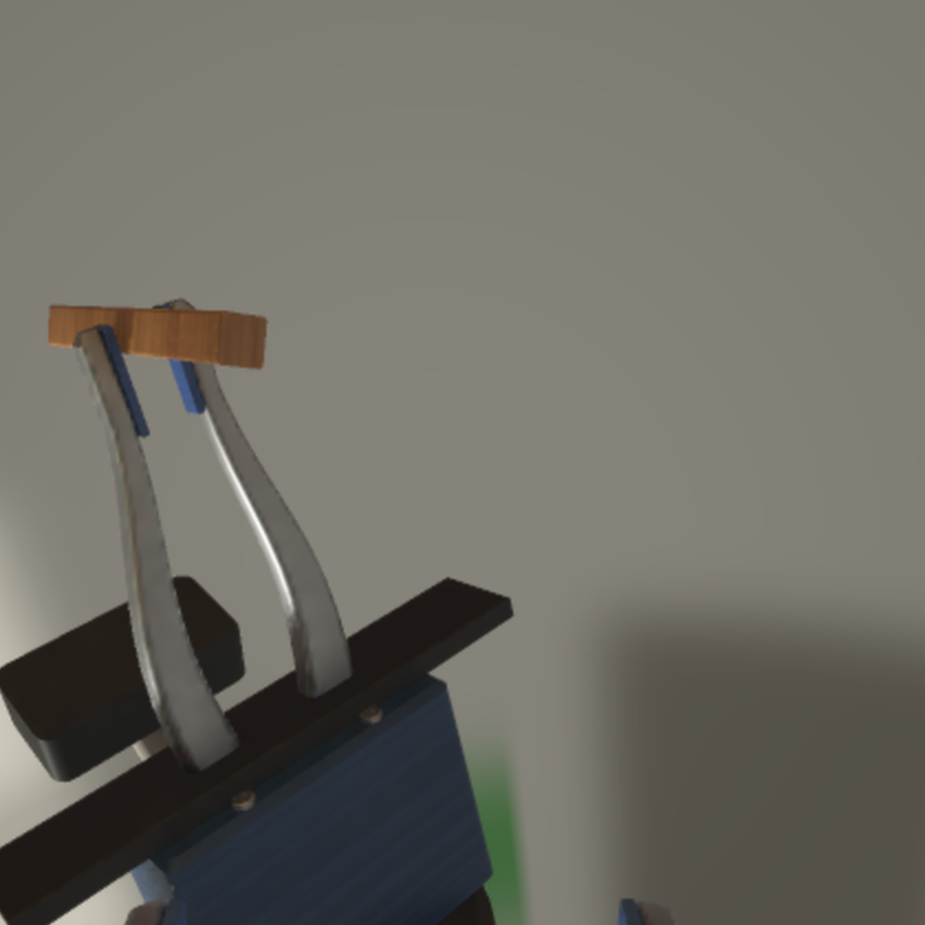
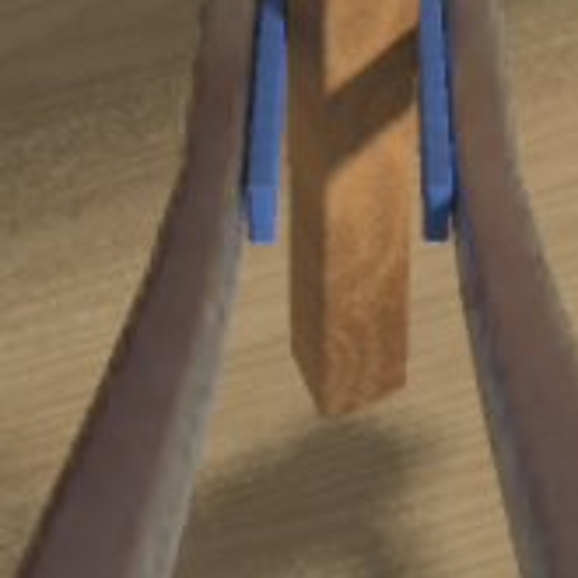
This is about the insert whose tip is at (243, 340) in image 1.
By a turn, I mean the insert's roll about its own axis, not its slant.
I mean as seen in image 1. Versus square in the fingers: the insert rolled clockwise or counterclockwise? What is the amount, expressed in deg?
Clockwise, 25°

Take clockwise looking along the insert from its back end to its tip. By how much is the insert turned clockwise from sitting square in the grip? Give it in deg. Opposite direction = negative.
-25
